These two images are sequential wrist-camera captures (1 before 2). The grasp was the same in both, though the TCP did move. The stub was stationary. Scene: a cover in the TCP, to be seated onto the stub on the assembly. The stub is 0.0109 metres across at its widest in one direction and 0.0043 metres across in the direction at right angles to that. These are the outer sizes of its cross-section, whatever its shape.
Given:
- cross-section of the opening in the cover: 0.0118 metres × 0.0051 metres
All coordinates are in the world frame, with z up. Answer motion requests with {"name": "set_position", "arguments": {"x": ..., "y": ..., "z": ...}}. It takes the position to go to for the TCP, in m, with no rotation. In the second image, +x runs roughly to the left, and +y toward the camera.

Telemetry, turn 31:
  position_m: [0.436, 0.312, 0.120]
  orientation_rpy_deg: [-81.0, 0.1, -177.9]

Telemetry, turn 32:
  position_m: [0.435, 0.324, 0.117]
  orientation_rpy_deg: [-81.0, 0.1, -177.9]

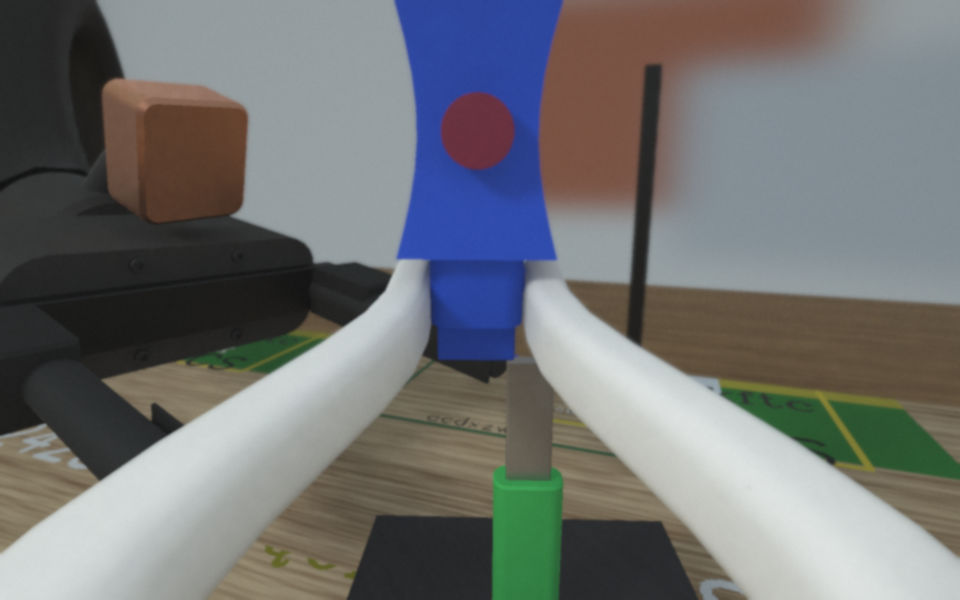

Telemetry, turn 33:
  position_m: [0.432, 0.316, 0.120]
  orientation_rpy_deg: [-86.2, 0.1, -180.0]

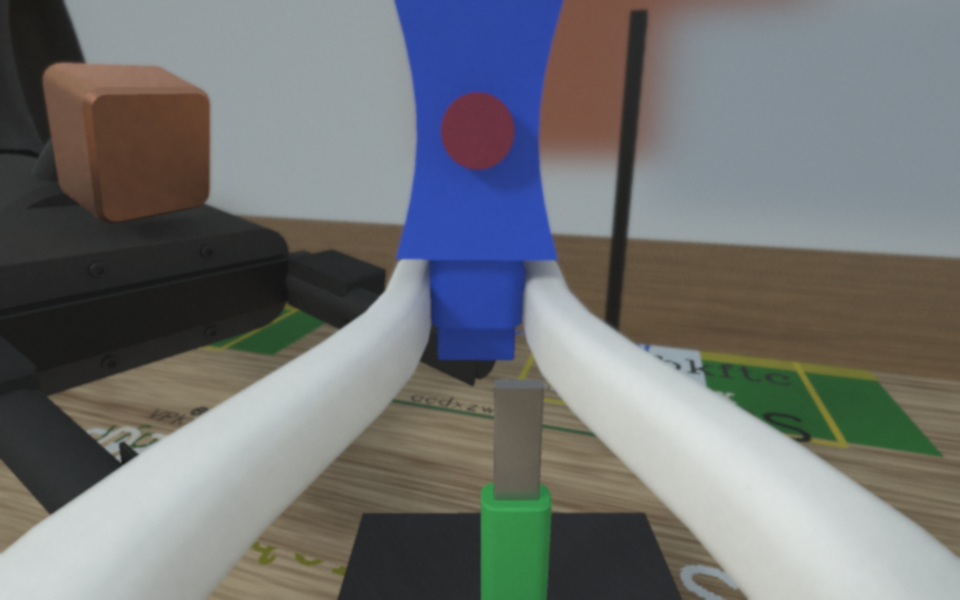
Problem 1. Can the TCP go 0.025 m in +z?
{"name": "set_position", "arguments": {"x": 0.432, "y": 0.316, "z": 0.145}}

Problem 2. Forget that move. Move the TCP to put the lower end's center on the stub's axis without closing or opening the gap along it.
{"name": "set_position", "arguments": {"x": 0.422, "y": 0.313, "z": 0.120}}

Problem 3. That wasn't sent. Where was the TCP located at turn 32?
[0.435, 0.324, 0.117]
